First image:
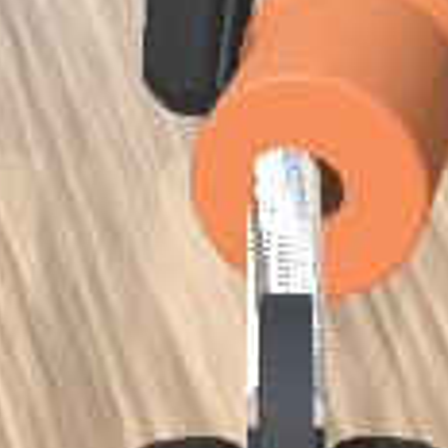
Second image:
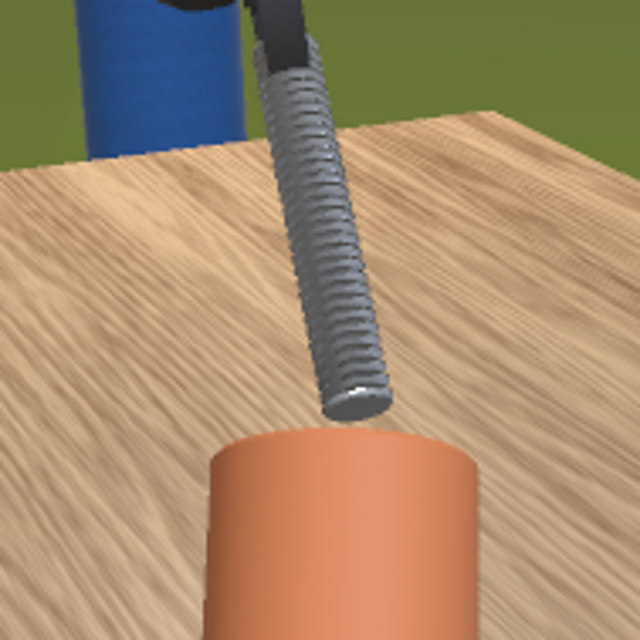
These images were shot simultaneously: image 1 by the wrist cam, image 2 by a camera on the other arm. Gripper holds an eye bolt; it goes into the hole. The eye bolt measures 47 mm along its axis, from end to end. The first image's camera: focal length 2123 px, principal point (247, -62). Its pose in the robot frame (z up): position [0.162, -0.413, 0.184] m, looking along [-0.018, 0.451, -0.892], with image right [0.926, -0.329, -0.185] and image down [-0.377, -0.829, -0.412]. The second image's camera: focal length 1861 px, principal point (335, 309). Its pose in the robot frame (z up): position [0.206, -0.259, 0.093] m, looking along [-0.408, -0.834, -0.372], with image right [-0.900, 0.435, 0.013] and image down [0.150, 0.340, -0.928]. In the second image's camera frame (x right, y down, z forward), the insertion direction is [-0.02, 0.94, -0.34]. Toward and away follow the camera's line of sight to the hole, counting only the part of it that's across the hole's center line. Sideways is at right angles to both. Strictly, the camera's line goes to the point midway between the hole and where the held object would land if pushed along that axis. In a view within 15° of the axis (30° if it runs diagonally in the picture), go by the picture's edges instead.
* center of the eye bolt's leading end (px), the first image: (285, 175)
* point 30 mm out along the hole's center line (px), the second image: (353, 63)
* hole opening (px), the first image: (306, 189)
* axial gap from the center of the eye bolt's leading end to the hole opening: 3.1 mm
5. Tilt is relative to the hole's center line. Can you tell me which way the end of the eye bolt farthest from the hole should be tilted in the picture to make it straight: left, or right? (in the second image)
Right
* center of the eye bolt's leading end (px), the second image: (358, 408)
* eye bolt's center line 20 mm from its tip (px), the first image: (286, 330)
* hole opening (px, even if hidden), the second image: (344, 462)
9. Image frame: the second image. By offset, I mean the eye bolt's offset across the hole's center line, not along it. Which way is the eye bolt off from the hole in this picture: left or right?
right
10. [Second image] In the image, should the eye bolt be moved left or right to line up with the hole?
Left
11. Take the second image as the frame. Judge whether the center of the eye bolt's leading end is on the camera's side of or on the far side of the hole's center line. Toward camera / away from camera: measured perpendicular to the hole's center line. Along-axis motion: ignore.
camera's side
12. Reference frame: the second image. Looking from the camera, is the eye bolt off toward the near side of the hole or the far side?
Near side
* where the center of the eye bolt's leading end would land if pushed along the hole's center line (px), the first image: (294, 158)
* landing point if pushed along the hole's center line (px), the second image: (357, 453)
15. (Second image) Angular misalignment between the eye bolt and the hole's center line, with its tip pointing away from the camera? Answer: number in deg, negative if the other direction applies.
-5.5
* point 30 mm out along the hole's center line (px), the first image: (207, 391)
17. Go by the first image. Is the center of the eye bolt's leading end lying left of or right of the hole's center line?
left
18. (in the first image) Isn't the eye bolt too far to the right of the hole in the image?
No
